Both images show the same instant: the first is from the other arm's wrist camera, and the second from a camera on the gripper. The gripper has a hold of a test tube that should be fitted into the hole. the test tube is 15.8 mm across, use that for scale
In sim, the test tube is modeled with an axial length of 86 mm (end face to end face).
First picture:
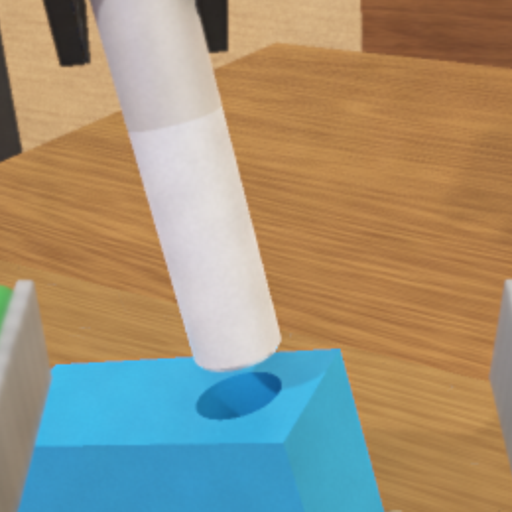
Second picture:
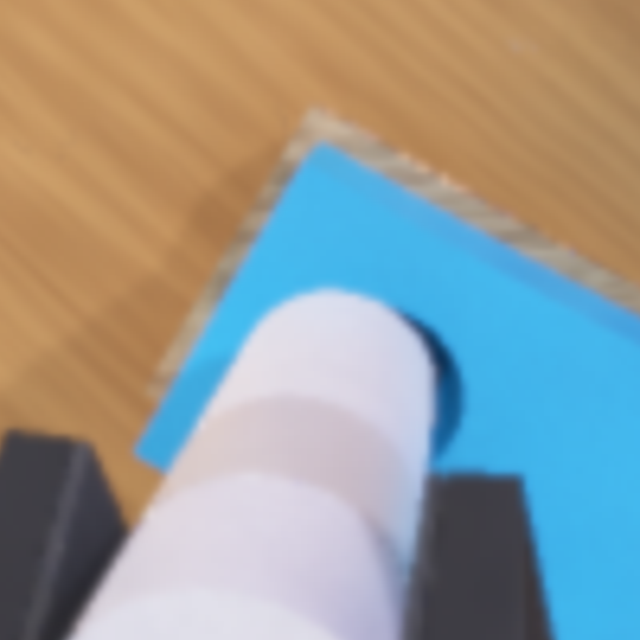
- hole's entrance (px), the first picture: (238, 395)
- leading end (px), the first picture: (239, 353)
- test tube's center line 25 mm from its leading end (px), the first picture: (202, 220)
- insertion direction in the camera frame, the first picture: [0.26, 0.89, 0.39]
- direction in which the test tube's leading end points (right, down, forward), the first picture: [0.23, 0.91, 0.34]
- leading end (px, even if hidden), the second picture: (337, 382)
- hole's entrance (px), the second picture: (369, 395)
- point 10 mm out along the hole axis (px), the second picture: (367, 414)
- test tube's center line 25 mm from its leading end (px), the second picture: (315, 449)
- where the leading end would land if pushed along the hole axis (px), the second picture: (340, 365)
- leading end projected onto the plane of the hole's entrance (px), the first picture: (253, 397)
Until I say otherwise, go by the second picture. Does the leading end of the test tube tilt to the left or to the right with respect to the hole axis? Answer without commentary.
right
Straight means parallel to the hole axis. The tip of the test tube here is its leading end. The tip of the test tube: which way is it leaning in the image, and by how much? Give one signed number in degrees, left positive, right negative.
-2°
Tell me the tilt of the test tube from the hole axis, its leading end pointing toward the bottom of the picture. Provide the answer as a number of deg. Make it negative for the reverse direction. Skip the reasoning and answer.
-3
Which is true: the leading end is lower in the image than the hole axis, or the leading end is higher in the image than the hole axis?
higher
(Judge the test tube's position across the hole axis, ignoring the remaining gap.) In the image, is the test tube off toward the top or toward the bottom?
Top
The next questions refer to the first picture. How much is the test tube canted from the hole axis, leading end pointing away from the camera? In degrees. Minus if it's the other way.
-3
